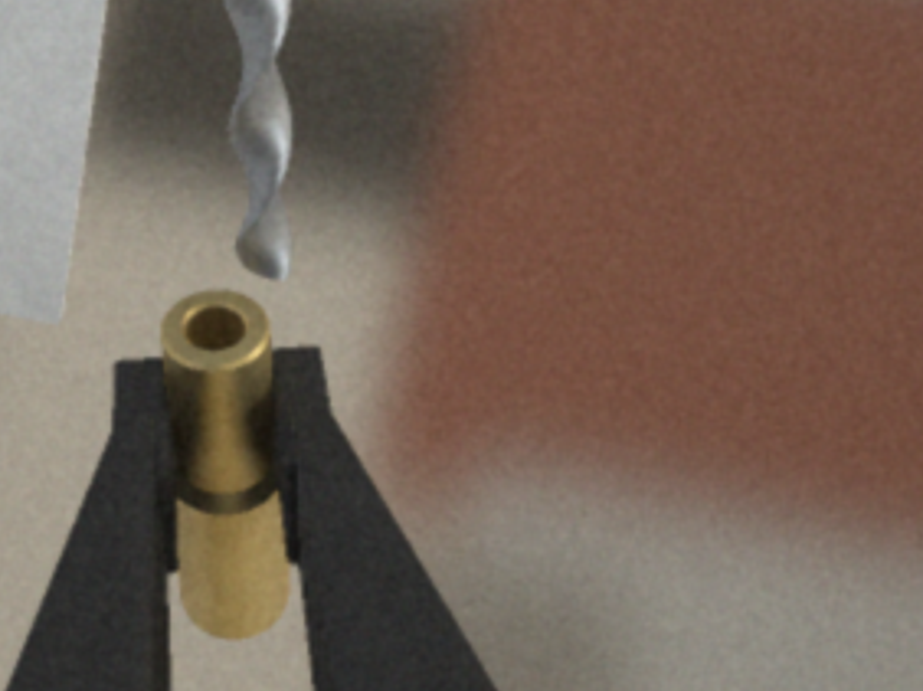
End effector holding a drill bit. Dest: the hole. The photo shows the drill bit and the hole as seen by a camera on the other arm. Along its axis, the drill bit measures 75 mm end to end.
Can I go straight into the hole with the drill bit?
No. Move the drill bit 4.9 mm left. Then push it straight in.
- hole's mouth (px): (214,325)
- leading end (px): (264,267)
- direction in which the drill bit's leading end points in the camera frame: [0.06, 0.75, 0.66]
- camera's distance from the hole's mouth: 10.6 cm
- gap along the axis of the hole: 7.6 mm
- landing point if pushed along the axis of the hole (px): (265,324)
